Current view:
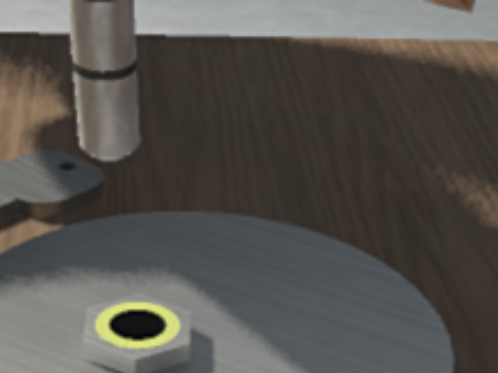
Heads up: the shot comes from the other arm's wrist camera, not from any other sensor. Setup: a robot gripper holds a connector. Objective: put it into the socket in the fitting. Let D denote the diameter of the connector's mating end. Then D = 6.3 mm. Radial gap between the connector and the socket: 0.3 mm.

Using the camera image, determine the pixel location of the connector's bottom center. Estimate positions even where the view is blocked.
(110, 149)

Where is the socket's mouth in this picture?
(137, 324)

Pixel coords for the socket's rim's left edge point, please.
(108, 325)

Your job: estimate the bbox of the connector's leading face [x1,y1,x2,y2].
[89, 139, 130, 160]

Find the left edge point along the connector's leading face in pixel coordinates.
(89, 150)

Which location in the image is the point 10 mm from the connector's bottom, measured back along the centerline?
(104, 56)

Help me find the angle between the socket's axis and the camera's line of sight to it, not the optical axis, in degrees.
57 degrees

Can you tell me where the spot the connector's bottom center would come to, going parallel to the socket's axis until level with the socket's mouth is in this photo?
(114, 319)

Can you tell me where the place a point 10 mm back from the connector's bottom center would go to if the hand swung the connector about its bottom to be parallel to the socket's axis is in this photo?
(107, 53)

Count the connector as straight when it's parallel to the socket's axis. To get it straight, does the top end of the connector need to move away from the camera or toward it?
Away

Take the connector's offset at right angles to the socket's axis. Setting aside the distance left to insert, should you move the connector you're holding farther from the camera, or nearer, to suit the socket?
Nearer

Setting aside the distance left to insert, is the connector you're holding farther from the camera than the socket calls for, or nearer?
Farther

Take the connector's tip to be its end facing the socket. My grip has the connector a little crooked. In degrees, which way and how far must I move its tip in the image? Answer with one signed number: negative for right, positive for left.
2°

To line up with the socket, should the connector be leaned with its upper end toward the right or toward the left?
Its upper end should be leaned toward the right.
